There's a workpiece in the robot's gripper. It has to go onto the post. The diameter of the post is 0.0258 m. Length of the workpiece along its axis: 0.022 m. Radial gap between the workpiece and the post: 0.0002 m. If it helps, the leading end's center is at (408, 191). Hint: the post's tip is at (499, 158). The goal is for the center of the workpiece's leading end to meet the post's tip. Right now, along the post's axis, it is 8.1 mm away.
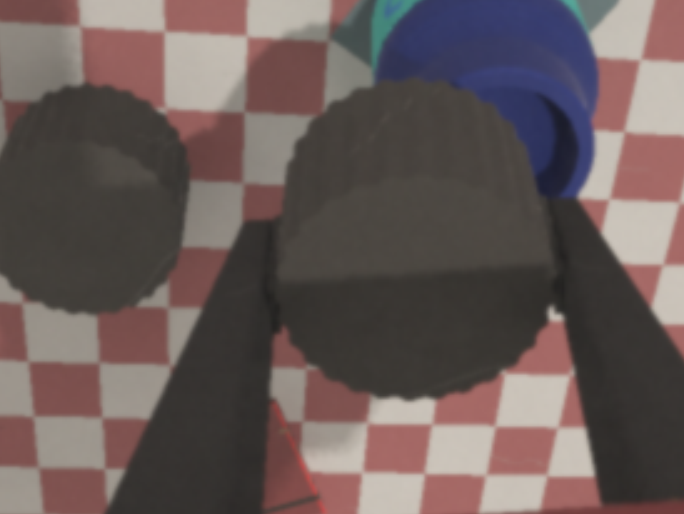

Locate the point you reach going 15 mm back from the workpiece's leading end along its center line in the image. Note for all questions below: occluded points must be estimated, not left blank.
(412, 258)

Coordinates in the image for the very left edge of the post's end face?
(407, 171)

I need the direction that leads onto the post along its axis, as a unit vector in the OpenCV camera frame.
[-0.01, -0.62, 0.78]

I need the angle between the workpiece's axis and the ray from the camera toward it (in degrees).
32

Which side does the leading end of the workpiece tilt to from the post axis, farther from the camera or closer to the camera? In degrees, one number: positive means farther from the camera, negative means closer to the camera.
0

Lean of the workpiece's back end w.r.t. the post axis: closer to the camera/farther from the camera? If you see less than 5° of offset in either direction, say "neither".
neither

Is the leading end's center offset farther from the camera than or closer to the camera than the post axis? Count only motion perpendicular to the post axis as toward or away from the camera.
Closer

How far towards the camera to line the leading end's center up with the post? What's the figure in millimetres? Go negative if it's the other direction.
-1.9
